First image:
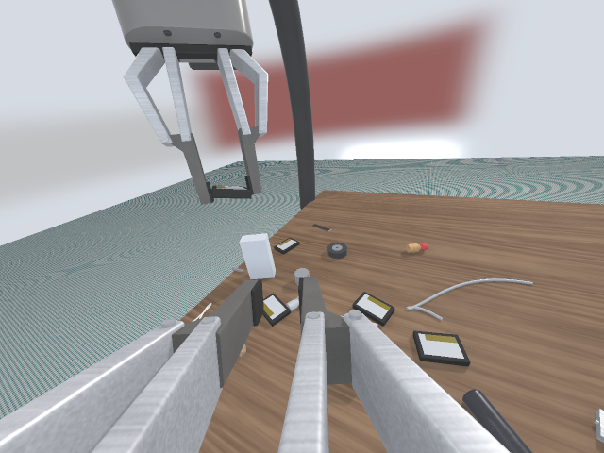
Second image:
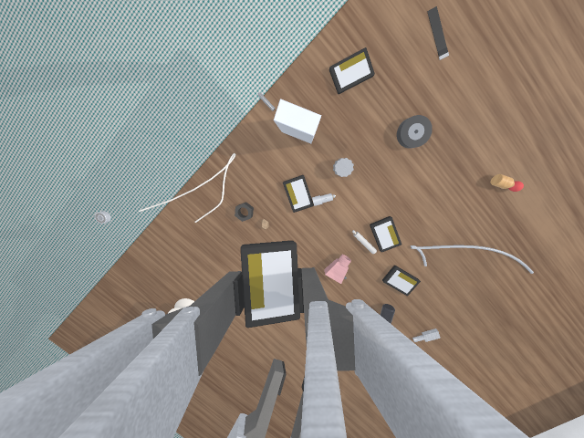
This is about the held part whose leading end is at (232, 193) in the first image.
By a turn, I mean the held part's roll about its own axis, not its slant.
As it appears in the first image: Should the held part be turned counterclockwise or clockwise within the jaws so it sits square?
counterclockwise
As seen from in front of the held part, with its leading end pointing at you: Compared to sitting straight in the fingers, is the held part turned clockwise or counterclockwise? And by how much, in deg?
clockwise, 13°
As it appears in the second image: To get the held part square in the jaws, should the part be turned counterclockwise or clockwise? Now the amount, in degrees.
clockwise, 13°
